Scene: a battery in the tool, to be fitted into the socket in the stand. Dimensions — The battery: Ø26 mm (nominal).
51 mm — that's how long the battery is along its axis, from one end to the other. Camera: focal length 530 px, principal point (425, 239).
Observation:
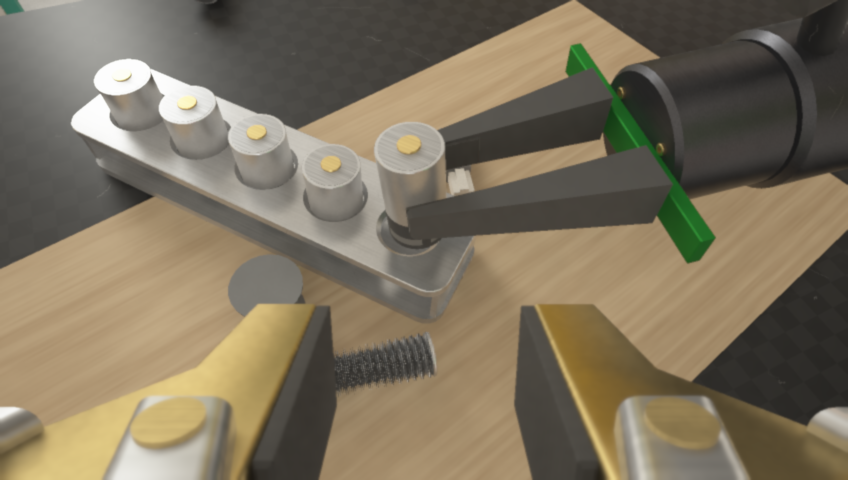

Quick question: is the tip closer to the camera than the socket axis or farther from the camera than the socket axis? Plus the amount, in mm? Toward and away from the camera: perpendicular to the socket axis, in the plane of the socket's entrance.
Closer, 5 mm

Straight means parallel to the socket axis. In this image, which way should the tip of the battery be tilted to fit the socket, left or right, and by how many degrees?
Left, 6 degrees

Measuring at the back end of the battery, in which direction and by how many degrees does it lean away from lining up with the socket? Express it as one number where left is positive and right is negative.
+6°

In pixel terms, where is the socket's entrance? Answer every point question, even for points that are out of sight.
(409, 227)

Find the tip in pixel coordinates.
(418, 225)

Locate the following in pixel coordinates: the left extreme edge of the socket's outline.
(380, 226)

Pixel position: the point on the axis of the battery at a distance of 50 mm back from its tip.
(409, 146)

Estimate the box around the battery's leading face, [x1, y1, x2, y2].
[389, 202, 447, 249]

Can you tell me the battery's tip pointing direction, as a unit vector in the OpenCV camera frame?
[0.05, 0.56, 0.83]

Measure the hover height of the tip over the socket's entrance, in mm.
10 mm
